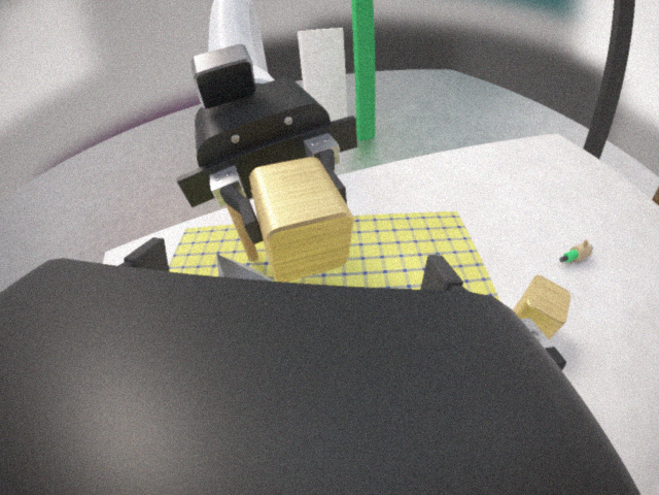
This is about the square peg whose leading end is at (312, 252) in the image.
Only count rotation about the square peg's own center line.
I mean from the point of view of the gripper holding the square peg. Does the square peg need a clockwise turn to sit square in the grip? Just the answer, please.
Yes

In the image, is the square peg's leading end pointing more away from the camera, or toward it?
Toward
